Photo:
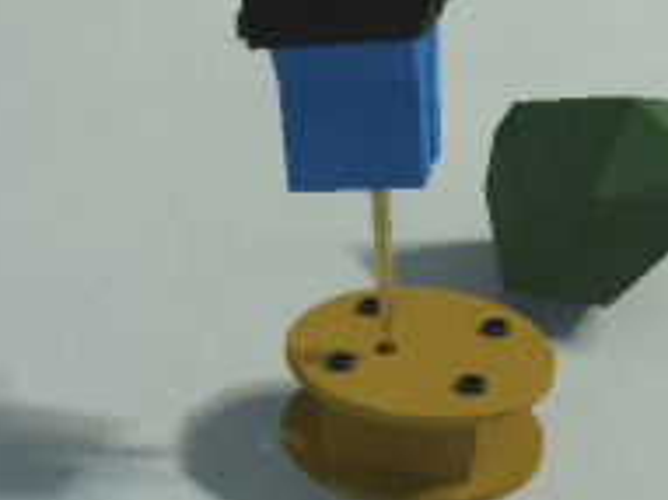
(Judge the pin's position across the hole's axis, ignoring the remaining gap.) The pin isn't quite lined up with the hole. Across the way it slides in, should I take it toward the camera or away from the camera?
away
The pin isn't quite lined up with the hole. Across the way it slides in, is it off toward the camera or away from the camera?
toward
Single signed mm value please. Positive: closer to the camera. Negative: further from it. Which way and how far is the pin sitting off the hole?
2.3
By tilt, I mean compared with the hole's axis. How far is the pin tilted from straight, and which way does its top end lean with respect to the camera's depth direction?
10 degrees, top end away from the camera
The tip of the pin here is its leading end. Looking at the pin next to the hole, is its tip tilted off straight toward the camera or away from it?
Its tip is tilted off toward the camera.
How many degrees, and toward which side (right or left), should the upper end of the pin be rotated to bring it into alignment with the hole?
8° to the right
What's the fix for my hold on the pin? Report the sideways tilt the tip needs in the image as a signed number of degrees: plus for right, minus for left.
-8°
